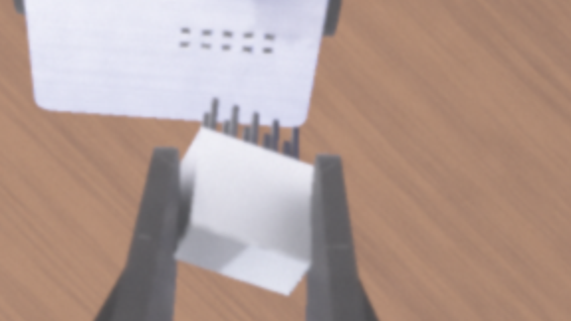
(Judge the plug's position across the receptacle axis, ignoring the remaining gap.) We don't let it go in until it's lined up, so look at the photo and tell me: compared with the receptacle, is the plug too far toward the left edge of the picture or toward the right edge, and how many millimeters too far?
Toward the right edge, 3.3 mm
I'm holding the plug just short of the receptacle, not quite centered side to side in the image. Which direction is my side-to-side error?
Rightward.
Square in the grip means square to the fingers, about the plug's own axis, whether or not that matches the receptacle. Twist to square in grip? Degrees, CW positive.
-22°
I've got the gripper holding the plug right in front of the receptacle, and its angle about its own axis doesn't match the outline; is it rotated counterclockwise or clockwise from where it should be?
It's rotated 19° clockwise from where it should be.
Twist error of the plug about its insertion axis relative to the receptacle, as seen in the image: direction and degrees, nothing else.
clockwise 19°
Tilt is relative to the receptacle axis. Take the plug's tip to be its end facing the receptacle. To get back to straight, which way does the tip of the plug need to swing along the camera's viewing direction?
Toward the camera
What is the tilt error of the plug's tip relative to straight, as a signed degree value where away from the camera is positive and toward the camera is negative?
+10°
